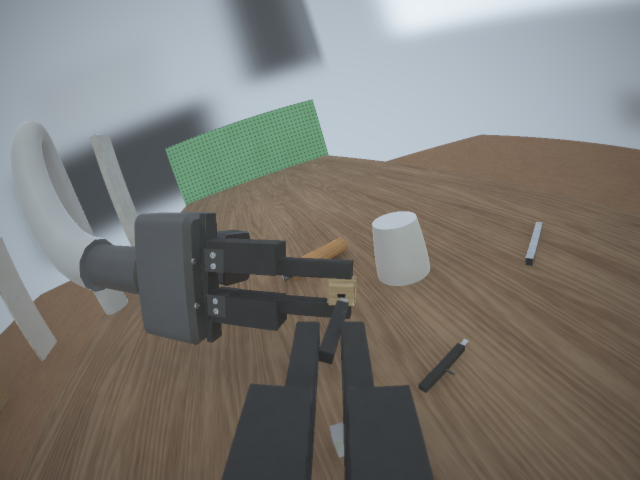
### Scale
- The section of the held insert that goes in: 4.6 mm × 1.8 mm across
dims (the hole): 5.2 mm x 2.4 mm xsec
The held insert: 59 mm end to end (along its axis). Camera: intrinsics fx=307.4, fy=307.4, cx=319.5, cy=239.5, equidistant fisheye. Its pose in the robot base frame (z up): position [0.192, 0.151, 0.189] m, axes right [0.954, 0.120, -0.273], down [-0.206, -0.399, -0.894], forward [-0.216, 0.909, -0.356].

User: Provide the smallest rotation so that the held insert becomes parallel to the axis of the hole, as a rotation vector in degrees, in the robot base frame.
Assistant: [-7, 2, 8]

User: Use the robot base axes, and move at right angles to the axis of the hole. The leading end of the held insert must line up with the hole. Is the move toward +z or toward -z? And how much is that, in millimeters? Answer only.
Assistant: 0 mm

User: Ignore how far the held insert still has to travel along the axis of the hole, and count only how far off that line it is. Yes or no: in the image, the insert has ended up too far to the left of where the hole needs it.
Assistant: No

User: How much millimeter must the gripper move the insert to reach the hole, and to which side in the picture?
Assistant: 2 mm to the left

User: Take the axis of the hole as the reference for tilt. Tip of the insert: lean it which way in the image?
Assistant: Left

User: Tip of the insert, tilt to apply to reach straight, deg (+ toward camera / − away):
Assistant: -9°

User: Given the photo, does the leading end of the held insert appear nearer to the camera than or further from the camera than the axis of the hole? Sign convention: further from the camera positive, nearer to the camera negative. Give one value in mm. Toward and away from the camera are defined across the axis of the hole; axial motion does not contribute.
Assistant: -1

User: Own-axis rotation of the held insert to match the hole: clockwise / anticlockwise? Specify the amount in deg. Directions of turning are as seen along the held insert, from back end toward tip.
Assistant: Can't tell exactly from this view: somewhere between 4 degrees anticlockwise and 39 degrees anticlockwise. A closer look or another angle would help.

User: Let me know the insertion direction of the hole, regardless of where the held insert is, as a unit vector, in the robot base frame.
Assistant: [-0.10, 0.96, -0.28]

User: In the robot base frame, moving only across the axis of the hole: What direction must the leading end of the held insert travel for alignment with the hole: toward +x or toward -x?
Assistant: -x
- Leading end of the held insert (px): x=344, y=299
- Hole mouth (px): x=341, y=295
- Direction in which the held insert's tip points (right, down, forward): [0.21, -0.26, 0.94]
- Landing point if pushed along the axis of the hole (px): x=344, y=295
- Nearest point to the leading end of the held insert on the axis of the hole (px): x=340, y=300
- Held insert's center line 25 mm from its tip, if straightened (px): x=343, y=313
